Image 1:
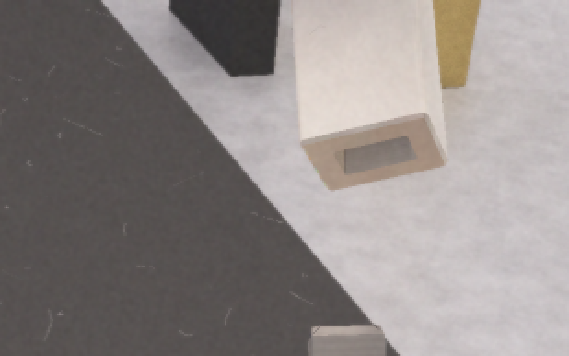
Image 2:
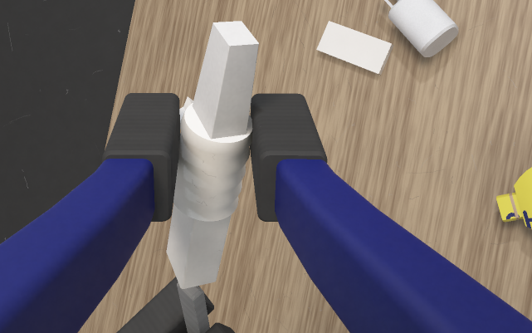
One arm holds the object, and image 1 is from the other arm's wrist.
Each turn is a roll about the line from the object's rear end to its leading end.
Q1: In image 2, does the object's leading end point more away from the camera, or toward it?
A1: Away

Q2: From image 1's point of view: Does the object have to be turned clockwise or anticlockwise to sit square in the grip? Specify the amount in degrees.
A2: 21 degrees anticlockwise
